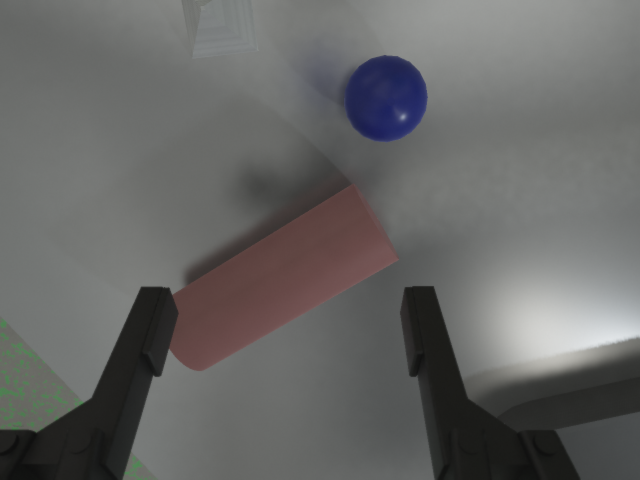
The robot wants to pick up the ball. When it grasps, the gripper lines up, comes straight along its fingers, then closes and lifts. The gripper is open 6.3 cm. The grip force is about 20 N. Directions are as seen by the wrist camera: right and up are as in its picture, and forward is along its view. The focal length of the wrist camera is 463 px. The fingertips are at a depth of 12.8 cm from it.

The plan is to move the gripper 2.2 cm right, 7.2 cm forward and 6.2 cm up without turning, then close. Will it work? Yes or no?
No

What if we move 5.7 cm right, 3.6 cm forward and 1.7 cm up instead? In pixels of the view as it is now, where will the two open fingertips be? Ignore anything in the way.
(366, 238) and (544, 238)

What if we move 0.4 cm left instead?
(159, 300) and (386, 299)

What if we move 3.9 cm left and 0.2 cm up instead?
(35, 294) and (261, 293)

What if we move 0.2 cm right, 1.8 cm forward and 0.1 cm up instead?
(197, 289) and (397, 289)

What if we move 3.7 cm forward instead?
(207, 286) and (383, 286)

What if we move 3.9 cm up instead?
(174, 160) and (401, 159)

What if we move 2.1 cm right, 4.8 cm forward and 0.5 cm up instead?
(269, 269) and (435, 269)
